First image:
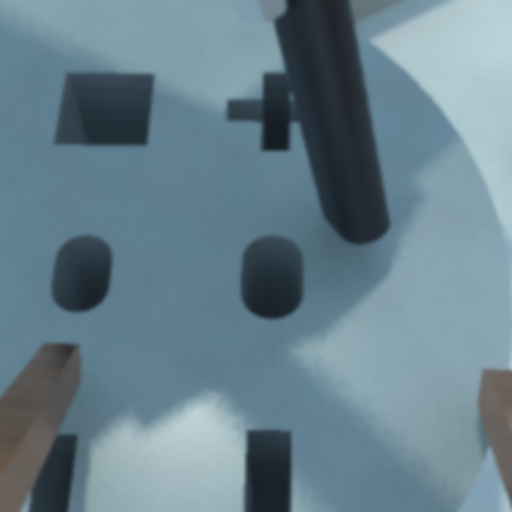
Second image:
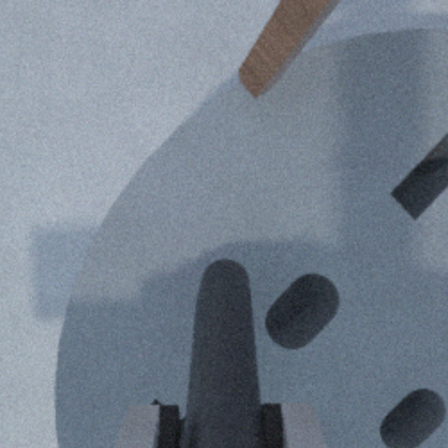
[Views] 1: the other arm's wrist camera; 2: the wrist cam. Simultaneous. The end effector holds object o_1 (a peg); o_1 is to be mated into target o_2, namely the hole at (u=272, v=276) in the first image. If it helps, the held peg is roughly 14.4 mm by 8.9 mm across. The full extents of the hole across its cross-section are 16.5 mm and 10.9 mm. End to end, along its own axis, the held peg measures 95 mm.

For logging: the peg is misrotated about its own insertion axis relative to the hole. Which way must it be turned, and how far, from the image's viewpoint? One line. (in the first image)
clockwise 29 degrees
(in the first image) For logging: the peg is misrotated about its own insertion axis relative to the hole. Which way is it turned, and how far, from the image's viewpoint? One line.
counterclockwise 29 degrees
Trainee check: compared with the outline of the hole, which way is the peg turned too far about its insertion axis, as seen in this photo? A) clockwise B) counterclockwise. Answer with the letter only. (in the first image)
B
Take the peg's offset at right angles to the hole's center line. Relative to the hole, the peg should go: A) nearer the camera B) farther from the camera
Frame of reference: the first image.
A
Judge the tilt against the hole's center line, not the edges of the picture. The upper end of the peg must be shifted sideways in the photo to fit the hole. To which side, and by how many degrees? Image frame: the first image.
Right, 14°
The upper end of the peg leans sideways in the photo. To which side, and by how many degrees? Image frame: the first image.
Left, 14°
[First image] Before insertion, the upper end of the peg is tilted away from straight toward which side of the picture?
Left
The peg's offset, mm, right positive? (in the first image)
13 mm
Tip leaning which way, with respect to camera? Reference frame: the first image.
Toward the camera.
